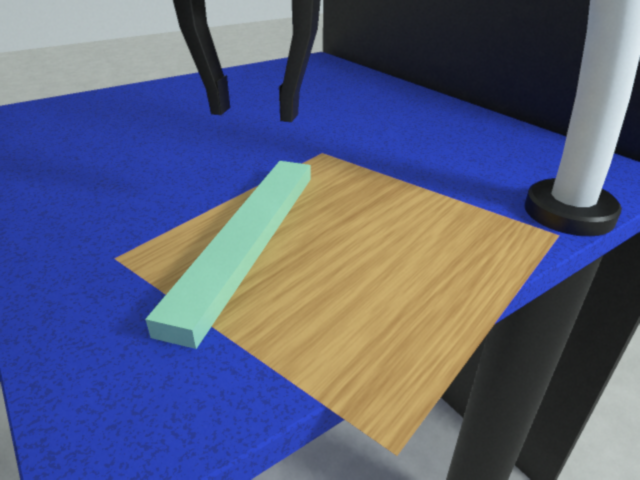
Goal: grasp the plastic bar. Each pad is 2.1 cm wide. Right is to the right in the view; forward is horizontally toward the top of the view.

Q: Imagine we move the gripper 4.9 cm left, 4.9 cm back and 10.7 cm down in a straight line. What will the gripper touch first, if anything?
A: The plastic bar
